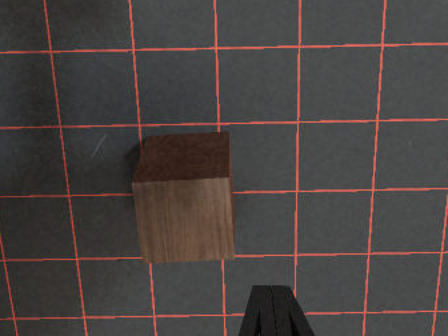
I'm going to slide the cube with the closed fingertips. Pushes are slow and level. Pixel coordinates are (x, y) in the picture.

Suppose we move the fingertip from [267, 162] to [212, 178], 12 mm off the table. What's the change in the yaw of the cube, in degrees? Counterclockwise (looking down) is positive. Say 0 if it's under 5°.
0
